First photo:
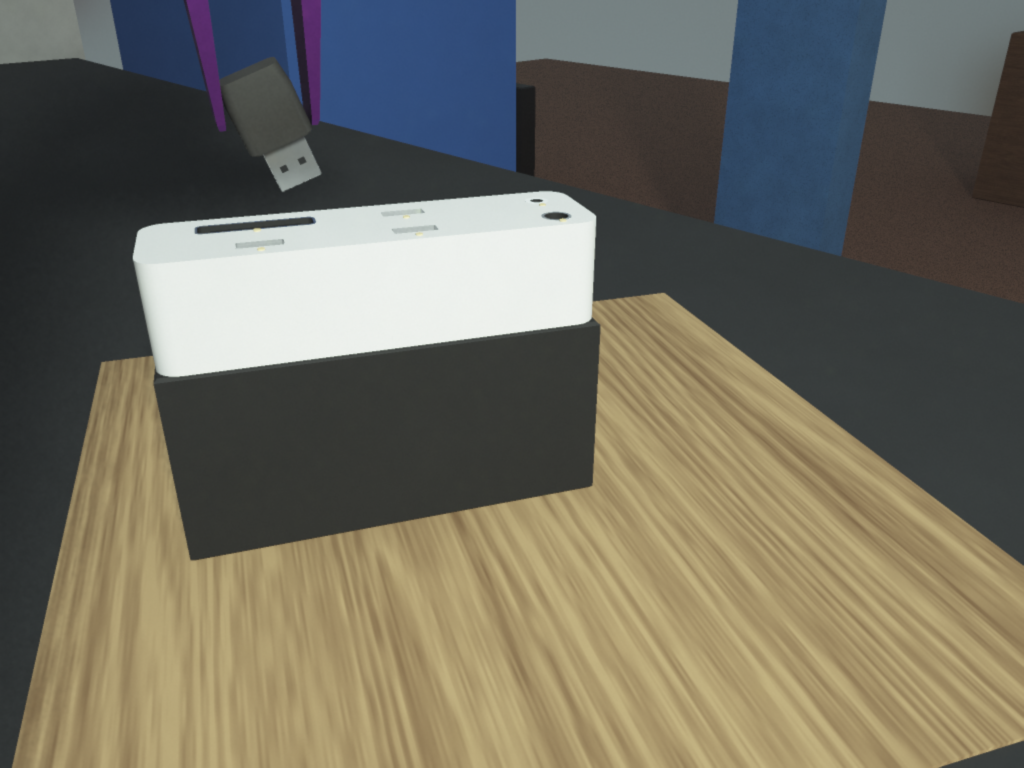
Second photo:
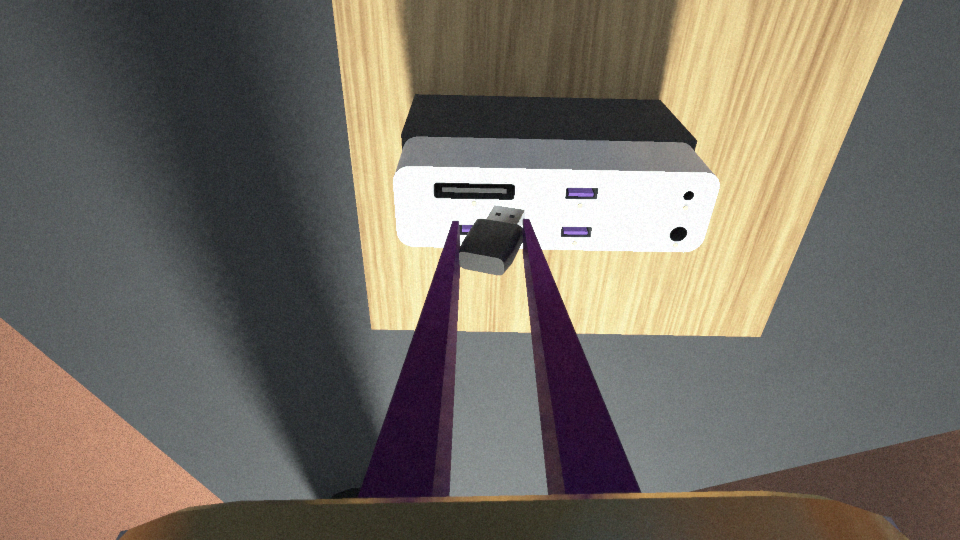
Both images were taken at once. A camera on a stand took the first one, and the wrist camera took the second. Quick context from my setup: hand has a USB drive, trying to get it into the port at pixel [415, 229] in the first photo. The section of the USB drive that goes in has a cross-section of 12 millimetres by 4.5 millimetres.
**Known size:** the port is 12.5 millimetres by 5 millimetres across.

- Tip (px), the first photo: (300, 180)
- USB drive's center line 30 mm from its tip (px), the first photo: (249, 77)
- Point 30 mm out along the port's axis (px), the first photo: (409, 117)
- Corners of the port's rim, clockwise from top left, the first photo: (391, 228), (435, 224), (439, 229), (394, 233)
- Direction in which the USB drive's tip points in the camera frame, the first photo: [0.29, 0.73, 0.62]
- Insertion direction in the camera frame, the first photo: [0.00, 0.89, 0.46]
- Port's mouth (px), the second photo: (576, 232)
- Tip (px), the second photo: (509, 212)
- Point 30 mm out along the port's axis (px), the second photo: (588, 274)
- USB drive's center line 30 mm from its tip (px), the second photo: (482, 260)
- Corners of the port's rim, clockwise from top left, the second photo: (561, 226), (592, 227), (590, 237), (560, 237)
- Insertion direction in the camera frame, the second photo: [0.00, -0.57, 0.82]
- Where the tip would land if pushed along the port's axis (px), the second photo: (508, 197)
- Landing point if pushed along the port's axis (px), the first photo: (305, 223)
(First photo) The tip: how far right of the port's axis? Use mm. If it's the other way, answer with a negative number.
-30
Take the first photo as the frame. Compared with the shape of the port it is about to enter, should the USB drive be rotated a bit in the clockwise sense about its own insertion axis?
Yes
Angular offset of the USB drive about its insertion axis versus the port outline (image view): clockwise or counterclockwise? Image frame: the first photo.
counterclockwise
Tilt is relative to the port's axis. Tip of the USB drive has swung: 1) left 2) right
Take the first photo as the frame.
2
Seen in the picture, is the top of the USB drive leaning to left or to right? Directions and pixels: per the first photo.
left
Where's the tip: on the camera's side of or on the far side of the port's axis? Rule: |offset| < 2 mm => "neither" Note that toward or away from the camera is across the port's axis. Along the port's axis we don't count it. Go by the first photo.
Far side
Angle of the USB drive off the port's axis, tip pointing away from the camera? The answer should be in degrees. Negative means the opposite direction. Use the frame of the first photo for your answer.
10
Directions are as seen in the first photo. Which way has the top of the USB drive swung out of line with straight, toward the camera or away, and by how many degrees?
Toward the camera, 10°
